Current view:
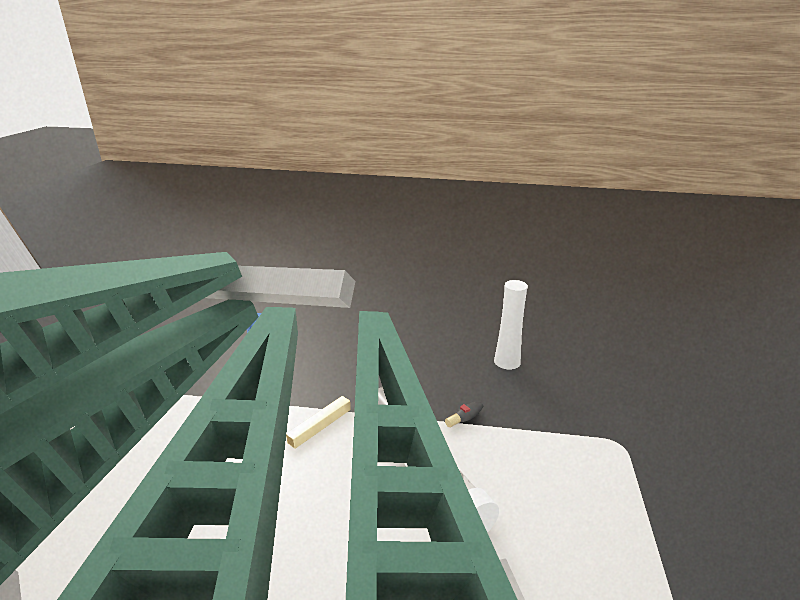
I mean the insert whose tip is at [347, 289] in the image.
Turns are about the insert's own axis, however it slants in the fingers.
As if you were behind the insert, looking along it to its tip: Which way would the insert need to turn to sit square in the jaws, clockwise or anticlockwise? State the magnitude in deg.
32° anticlockwise
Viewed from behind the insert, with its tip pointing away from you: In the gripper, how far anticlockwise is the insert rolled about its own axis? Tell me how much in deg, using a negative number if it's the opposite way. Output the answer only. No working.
-32
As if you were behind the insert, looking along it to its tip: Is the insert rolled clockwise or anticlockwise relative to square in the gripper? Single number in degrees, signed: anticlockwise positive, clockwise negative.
-32
